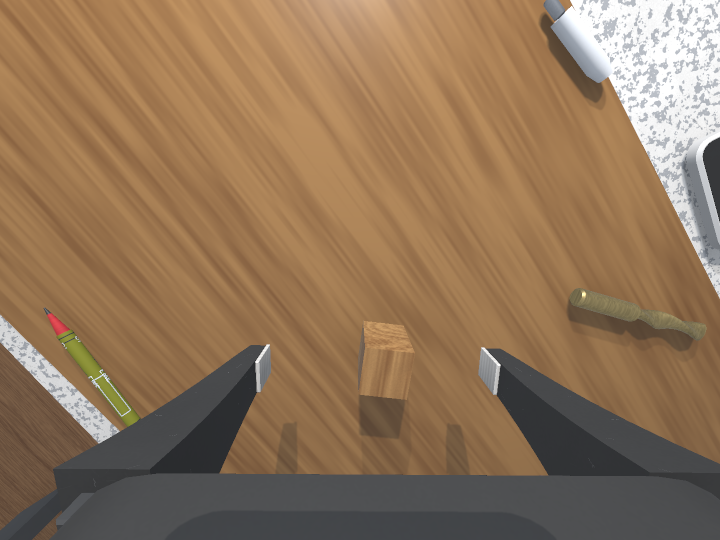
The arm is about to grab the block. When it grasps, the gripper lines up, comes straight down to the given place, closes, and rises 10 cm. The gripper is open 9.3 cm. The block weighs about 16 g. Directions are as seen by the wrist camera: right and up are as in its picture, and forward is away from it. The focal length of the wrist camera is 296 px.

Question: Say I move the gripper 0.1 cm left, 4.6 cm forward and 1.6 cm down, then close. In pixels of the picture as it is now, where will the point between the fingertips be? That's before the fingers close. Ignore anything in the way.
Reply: (370, 362)

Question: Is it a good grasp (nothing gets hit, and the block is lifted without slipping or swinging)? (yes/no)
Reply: yes

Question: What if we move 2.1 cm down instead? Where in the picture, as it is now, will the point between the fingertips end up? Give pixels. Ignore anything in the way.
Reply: (375, 406)

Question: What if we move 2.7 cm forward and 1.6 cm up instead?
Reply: (373, 314)
